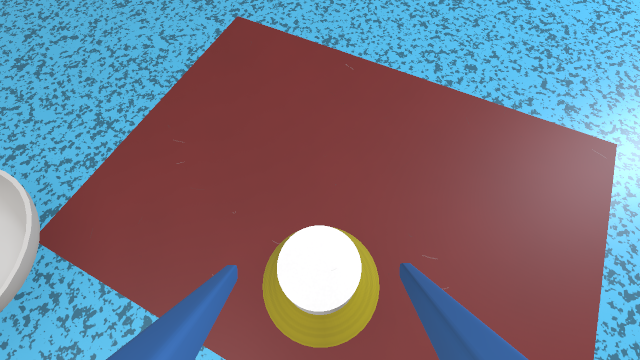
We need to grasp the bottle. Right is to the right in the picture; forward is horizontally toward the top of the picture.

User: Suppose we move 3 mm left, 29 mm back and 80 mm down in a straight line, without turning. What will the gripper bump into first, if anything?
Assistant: Nothing
